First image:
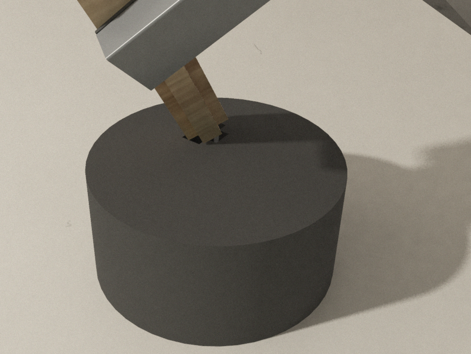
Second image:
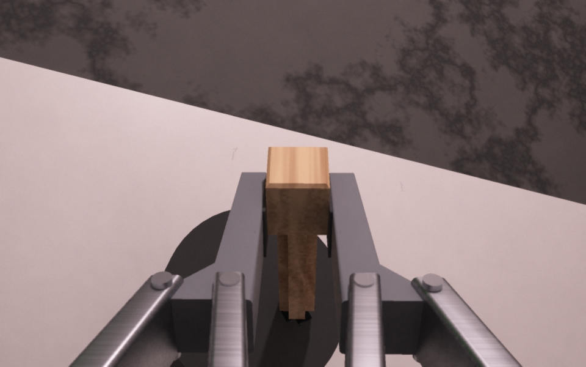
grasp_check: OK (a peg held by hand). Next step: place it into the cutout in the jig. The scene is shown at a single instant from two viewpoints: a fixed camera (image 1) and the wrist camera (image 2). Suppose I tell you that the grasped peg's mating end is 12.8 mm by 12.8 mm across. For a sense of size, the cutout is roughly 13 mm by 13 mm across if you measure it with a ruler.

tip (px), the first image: [204, 122]
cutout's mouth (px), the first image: [204, 131]
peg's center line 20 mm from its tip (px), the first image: [181, 82]
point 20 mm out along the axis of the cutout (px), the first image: [204, 68]
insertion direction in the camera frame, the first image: [-0.03, 0.82, 0.58]
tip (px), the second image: [296, 304]
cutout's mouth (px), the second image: [297, 306]
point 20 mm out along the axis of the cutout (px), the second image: [314, 298]
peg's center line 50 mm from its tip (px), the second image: [297, 210]
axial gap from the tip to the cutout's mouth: 3.8 mm
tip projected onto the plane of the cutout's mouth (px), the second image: [293, 305]
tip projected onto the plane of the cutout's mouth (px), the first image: [204, 133]
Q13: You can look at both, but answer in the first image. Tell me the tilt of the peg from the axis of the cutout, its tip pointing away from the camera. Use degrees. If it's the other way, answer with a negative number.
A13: 26.0
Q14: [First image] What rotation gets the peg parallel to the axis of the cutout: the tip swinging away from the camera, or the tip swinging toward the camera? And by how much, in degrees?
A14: toward, 26.0 degrees
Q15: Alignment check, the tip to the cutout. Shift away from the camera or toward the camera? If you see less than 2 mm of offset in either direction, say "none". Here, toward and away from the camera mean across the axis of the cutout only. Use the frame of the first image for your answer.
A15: none
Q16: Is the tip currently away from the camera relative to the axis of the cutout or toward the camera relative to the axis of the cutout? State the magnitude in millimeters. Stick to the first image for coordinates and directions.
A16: toward, 1.3 mm
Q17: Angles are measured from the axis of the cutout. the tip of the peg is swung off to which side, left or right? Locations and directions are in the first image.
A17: right
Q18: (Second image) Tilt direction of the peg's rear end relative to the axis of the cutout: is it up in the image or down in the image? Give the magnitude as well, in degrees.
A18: up, 31.2 degrees
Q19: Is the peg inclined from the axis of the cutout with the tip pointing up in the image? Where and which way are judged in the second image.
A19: no
